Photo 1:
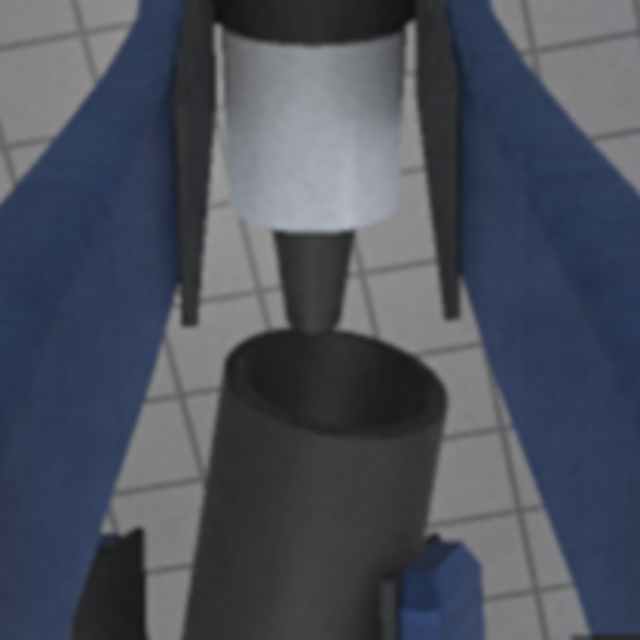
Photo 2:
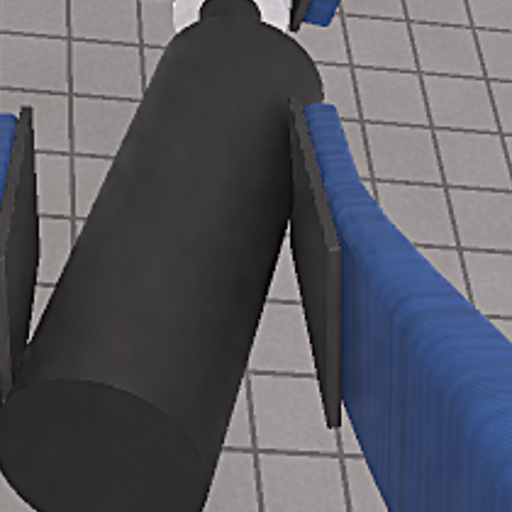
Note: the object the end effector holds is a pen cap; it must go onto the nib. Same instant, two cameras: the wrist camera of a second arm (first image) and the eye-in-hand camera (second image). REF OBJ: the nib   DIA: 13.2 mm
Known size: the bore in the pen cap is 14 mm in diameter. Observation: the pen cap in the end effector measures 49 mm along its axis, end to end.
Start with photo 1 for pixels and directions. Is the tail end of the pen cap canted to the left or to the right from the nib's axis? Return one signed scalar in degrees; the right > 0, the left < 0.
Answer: -9
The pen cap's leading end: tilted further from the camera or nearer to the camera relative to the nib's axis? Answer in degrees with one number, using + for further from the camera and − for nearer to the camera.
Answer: -3
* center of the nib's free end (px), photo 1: (313, 320)
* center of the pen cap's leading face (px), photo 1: (336, 377)
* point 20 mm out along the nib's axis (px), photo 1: (313, 585)
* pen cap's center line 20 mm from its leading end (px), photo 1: (294, 630)
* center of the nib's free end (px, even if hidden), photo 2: (224, 64)
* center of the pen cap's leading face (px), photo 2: (240, 85)
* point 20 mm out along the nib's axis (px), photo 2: (211, 190)
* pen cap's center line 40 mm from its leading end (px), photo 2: (130, 377)
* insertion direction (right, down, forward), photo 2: [0.11, -0.51, 0.85]
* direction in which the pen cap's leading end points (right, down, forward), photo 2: [0.27, -0.50, 0.82]
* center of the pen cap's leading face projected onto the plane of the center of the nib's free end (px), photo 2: (242, 63)
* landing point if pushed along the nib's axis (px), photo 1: (337, 324)
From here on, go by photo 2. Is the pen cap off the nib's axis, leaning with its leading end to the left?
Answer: no
